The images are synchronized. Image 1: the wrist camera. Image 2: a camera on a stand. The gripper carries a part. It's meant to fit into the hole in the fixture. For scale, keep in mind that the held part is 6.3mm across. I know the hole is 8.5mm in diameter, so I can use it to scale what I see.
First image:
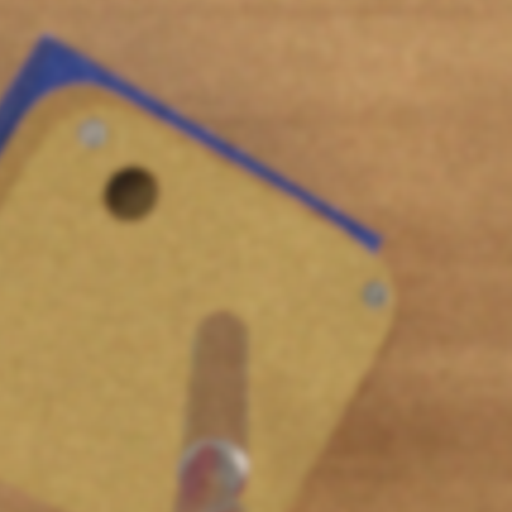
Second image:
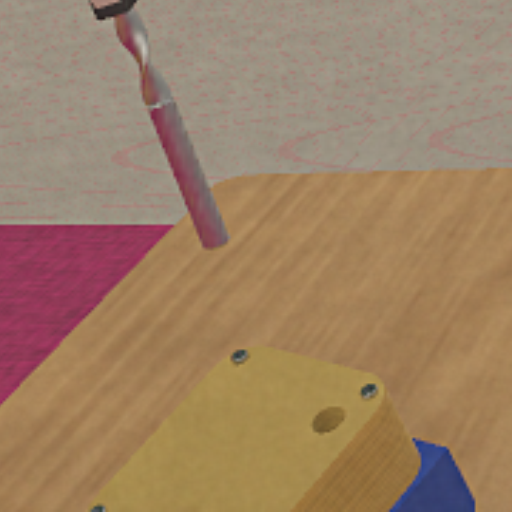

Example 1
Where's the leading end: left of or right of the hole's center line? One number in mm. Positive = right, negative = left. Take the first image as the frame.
+0.2
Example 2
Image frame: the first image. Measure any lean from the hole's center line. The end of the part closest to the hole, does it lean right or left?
It leans right.
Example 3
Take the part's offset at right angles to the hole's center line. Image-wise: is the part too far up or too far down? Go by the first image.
Too far down
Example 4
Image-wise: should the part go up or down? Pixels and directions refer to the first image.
Up
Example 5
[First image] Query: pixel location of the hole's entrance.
(131, 194)
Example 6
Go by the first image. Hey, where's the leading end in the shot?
(221, 336)
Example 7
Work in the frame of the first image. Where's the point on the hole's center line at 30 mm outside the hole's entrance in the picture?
(174, 247)
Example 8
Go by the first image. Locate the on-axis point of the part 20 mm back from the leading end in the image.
(216, 407)
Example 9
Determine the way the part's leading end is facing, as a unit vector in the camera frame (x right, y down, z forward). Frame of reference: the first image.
[-0.05, -0.05, 1.00]
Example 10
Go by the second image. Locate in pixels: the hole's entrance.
(328, 419)
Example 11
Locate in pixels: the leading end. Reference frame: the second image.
(217, 244)
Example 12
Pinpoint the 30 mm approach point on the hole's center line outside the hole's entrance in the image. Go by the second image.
(276, 322)
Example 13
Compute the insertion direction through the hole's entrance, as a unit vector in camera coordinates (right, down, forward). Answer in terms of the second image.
[0.38, 0.82, 0.44]
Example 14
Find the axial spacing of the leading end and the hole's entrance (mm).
54.2
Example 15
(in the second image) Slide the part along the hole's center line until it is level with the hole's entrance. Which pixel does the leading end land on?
(313, 423)
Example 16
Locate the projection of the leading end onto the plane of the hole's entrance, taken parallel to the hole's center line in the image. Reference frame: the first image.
(132, 219)
